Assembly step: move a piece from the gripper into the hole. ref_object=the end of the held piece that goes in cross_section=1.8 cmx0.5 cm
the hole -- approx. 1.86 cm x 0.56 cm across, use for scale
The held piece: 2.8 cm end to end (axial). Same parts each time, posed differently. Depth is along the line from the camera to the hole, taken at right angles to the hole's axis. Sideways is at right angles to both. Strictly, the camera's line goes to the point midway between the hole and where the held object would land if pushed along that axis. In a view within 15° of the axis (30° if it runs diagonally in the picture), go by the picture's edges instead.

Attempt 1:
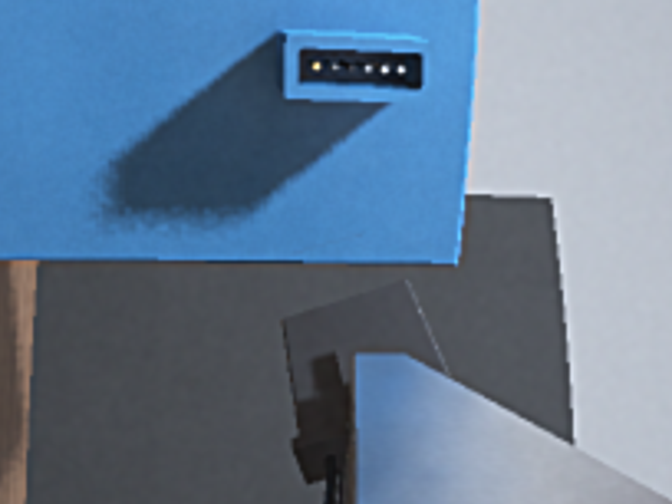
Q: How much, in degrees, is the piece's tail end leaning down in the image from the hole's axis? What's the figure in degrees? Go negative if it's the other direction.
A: 7.1

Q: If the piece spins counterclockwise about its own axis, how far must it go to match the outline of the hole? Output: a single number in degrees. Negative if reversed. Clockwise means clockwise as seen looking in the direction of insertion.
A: -20.9

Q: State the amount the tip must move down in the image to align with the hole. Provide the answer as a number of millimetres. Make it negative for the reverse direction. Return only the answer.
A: -31.3

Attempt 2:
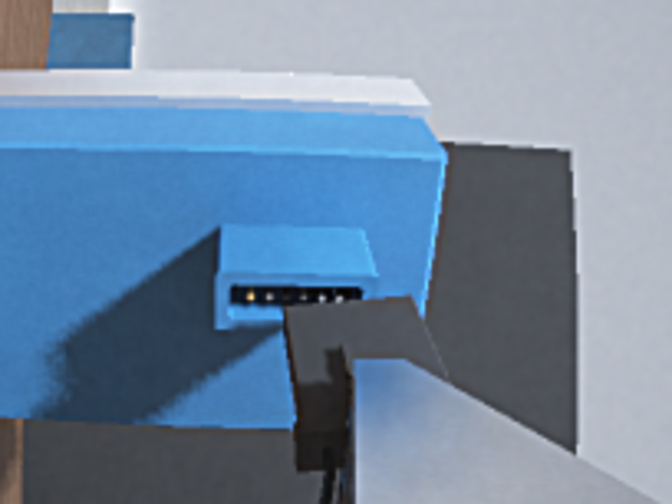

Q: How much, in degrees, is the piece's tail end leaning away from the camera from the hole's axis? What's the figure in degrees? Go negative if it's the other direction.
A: -0.6

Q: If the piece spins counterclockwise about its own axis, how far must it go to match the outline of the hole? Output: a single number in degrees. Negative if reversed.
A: -6.4

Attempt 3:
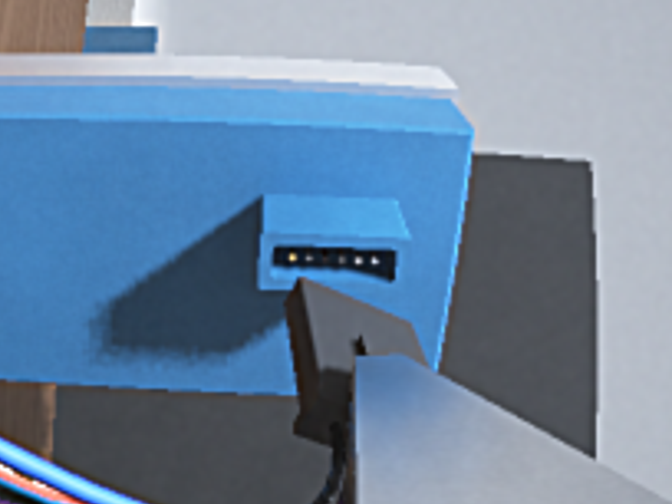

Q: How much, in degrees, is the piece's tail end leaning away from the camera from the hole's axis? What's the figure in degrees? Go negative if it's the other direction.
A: 1.3

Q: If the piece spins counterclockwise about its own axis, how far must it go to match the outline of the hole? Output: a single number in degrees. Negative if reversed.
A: 23.8

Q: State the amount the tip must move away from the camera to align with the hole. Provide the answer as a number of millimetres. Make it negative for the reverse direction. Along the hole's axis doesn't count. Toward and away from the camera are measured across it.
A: -1.7

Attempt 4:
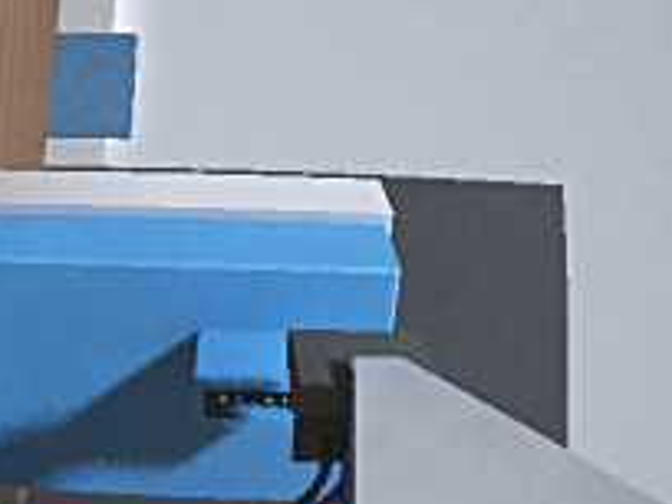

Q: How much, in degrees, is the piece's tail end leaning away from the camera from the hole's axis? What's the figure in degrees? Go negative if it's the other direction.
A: -10.6

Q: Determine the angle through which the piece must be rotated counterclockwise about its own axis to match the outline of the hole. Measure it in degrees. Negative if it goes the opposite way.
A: 0.0

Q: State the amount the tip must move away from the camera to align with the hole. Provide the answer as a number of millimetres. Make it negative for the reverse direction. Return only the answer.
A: 15.9

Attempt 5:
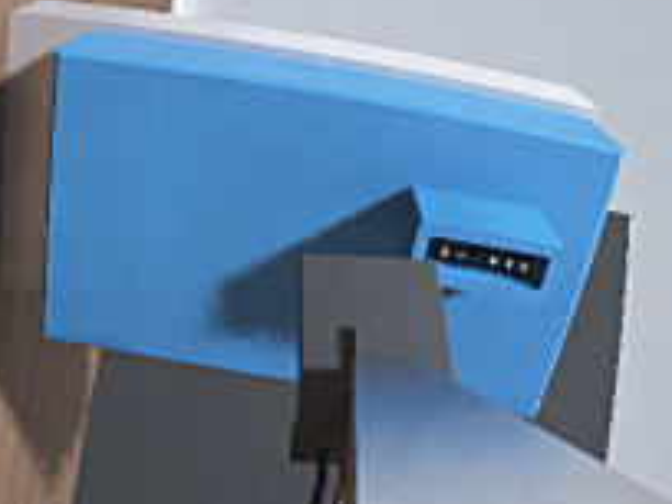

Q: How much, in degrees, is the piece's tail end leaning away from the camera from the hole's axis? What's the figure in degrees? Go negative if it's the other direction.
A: 19.4

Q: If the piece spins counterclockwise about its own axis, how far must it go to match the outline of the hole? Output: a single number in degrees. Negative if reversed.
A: -6.4

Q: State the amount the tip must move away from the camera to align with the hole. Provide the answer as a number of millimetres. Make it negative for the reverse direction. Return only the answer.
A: 9.1

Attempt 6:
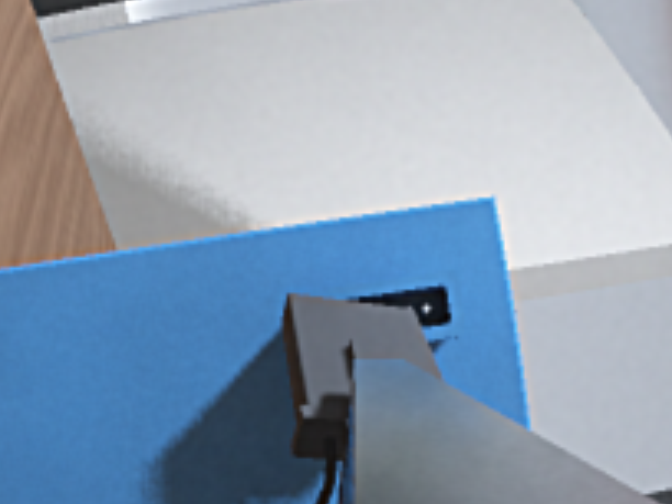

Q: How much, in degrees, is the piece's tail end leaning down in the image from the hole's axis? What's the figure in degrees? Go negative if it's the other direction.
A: 34.0

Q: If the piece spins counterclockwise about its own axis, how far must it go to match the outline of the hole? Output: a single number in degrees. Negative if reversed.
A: 18.2

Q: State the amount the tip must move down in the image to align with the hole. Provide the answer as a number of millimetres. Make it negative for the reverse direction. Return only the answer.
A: -0.5

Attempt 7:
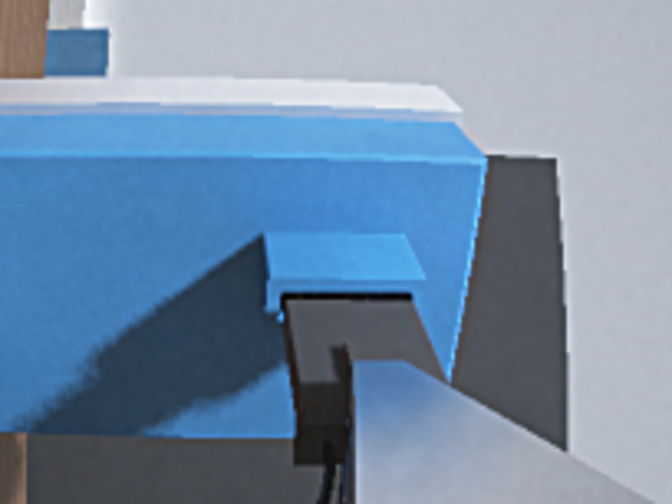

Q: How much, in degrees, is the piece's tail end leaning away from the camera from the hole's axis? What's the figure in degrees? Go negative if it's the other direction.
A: 0.0

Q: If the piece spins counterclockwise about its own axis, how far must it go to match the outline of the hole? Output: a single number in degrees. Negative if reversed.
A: 0.0

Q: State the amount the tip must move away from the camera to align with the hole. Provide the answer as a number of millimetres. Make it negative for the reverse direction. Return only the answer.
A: 0.0

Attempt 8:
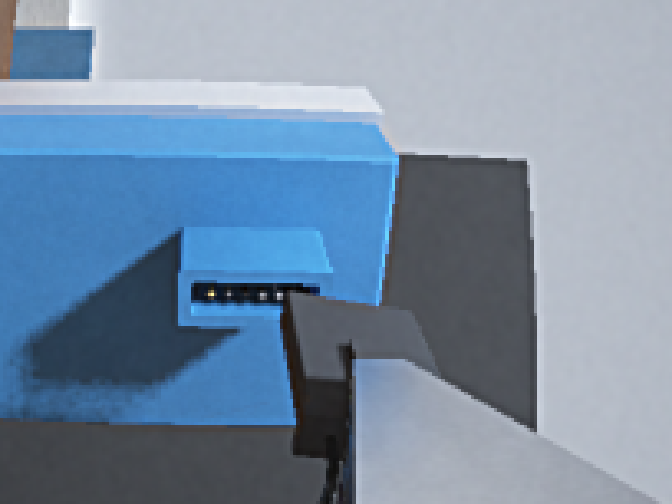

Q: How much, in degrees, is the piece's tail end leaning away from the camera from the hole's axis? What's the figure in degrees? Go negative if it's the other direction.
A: 0.0

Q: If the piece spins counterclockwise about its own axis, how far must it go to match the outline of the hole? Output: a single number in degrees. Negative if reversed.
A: 8.9
